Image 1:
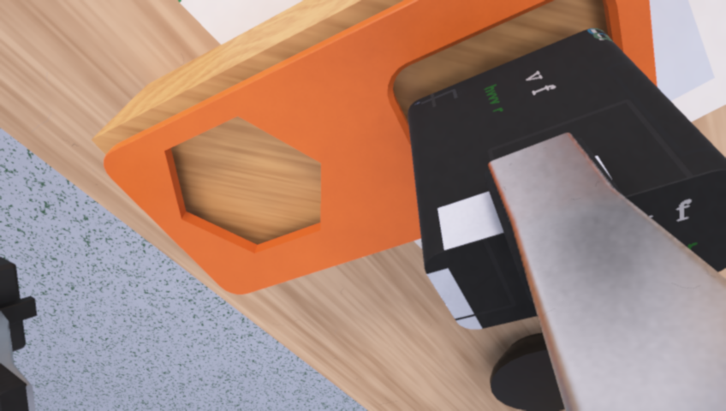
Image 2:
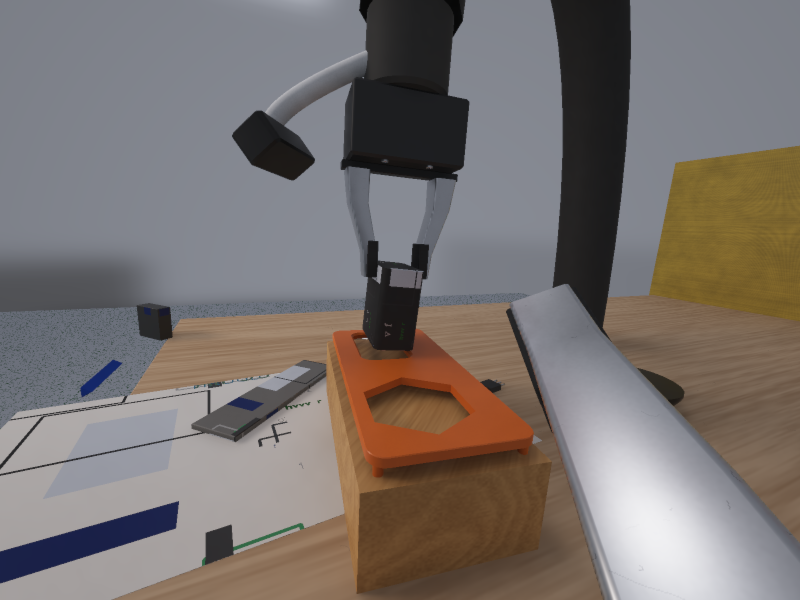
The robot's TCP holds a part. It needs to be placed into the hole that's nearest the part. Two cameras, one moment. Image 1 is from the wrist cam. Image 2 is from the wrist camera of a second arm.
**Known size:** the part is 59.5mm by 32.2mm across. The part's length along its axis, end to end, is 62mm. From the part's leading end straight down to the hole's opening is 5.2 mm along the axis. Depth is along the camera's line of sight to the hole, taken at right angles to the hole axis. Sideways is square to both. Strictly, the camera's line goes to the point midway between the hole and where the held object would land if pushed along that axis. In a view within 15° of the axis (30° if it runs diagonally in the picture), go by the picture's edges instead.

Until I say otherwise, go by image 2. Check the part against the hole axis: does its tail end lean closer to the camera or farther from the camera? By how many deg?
Farther, 1°
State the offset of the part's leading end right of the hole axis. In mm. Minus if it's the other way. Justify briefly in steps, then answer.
Leading end at (385, 338), hole at (379, 344)
Gap along the axis ≈ 5.2 mm
Pushed straight in, it lands at (385, 344)
Its miss has a component of 5.6 px right
Scale that way ≈ 1.18 px/mm
Offset = 5.6 / 1.18 = 4.7 mm
Final answer: 4.7
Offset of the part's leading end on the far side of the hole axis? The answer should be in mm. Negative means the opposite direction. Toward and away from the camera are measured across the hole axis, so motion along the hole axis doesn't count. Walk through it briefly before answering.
Image 2: leading end at (385, 338), hole at (379, 344)
Image 1: leading end at (509, 110), hole at (504, 89)
Let g be the gap along the axis, d the offset away from image 2's camera, and s the offset to the right in image 2
s ≈ 4.8 mm
In image 2 it looks 5.0 mm out along the axis: 0.94 g + 0.33 d = 5.0
In image 1 it looks -1.2 mm across the axis (right is positive): 0.93 d - 0.35 s = -1.2
Solving: g = 5.1 mm, d = 0.5 mm
Final answer: 0.5
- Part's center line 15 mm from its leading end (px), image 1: (521, 137)
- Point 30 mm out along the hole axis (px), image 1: (527, 137)
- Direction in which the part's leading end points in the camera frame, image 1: [0.02, -0.68, 0.73]
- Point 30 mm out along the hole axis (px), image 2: (381, 309)
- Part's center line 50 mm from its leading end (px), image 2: (393, 280)
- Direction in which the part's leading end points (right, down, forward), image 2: [-0.13, 0.97, 0.19]
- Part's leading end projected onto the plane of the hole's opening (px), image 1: (506, 102)
